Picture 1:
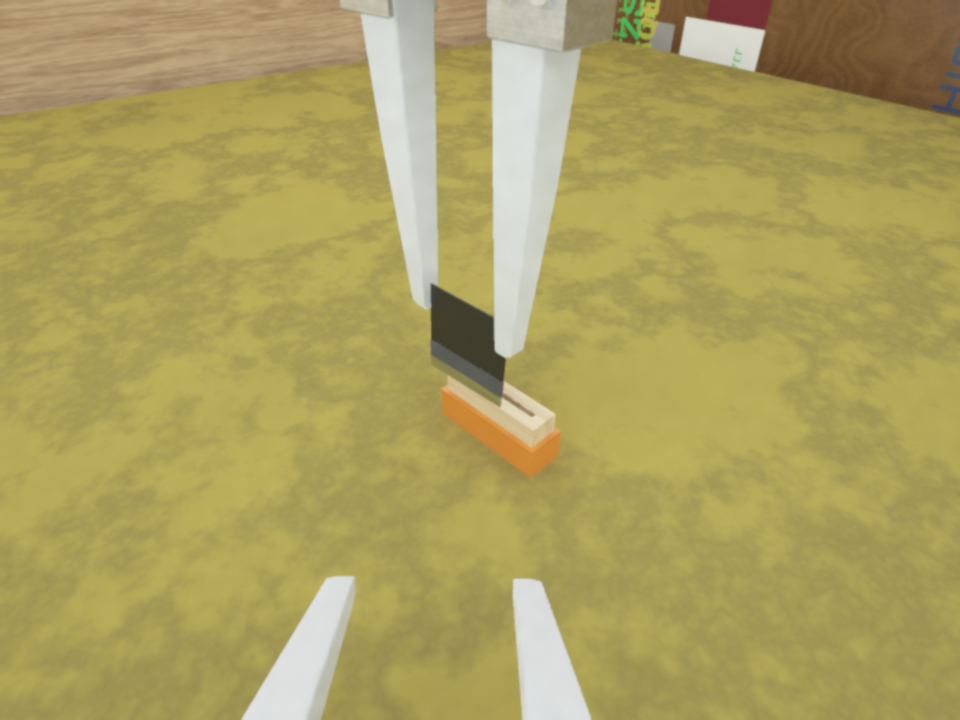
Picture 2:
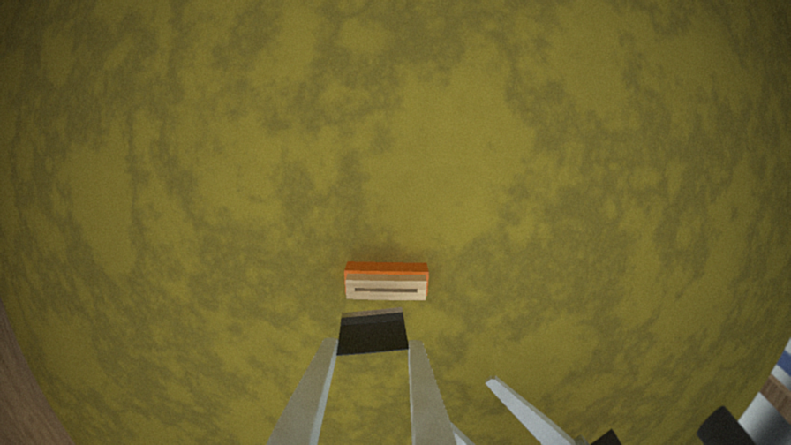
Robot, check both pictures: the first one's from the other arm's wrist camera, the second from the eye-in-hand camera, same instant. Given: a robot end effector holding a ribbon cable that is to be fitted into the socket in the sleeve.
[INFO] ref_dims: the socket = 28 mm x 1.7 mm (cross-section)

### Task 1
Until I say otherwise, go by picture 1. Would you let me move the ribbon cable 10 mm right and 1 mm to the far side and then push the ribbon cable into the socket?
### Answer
No. Tilt the ribbon cable's rear end 3° left and 3° to the far side, pivoting on its leading end. Twist it 6° clockwise, as seen from its rear end. Then make that move, and slide it straight in.
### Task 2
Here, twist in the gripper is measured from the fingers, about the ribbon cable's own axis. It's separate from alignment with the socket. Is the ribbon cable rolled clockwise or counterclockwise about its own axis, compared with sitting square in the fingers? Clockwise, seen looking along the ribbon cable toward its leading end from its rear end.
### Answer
Counterclockwise
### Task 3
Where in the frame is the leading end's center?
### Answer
(465, 384)
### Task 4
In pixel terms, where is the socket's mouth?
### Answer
(499, 392)
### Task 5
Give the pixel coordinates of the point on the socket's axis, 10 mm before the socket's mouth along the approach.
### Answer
(499, 366)
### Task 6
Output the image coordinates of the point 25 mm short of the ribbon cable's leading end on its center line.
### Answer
(467, 317)
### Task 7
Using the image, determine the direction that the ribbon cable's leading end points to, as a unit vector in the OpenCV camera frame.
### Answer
[-0.04, 0.75, 0.66]
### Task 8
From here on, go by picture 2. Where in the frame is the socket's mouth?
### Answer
(385, 290)
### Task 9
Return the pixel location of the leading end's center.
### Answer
(371, 310)
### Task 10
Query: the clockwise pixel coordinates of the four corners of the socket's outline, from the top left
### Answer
(354, 288), (417, 289), (417, 292), (354, 291)
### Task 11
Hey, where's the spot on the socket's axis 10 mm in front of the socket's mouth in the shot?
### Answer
(385, 301)
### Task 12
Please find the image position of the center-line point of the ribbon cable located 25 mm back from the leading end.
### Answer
(372, 345)
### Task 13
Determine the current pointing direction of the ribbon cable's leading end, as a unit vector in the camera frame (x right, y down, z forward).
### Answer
[-0.07, -0.29, 0.95]
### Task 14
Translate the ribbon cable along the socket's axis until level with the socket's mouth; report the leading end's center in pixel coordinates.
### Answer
(372, 305)
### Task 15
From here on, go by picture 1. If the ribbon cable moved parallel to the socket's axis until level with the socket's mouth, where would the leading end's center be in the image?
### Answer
(465, 395)
